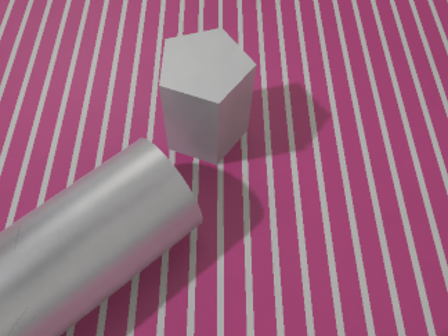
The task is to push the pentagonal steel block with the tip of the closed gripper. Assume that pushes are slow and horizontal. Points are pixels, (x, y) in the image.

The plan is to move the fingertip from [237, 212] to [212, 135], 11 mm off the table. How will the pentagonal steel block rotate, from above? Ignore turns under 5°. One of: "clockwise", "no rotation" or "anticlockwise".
no rotation
